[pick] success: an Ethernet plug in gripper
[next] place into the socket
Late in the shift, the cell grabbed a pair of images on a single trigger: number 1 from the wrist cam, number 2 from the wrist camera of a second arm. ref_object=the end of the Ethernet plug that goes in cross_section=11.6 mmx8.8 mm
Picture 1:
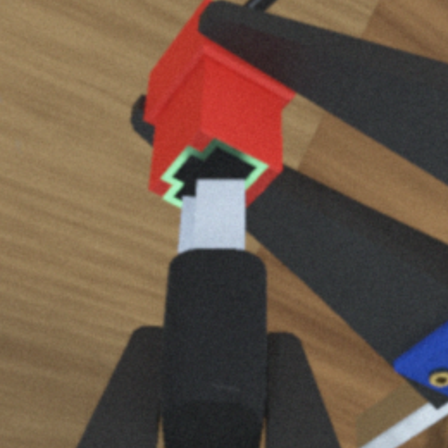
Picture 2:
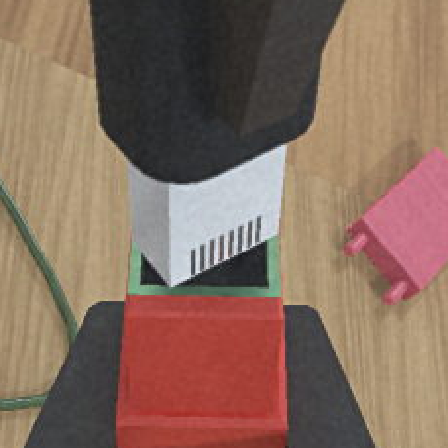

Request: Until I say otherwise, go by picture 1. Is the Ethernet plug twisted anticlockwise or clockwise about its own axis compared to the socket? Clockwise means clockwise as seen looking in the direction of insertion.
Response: Anticlockwise

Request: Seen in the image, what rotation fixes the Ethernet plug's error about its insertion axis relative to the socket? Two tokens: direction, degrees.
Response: clockwise 34

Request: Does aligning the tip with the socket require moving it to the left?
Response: Yes

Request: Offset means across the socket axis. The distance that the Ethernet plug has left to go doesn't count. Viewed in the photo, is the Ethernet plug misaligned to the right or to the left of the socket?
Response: Right
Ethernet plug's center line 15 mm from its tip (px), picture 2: (207,116)

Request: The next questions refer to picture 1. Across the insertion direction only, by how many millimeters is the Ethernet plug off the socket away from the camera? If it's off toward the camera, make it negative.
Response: +1 mm

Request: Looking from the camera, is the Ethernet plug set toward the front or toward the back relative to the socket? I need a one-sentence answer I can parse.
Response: It is set toward the back.
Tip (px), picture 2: (204,238)
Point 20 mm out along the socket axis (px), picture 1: (208,285)
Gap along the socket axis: 5 mm
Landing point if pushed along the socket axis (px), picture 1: (223,186)
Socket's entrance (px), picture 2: (204,257)
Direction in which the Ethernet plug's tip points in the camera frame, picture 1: [0.04, -0.77, 0.63]
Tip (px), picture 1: (221,208)
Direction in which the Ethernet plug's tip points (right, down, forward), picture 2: [-0.01, 0.62, 0.79]
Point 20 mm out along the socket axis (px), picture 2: (208,98)
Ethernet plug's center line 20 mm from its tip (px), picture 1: (216,316)
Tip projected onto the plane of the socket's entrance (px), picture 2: (204,270)
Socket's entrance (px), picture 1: (214,182)
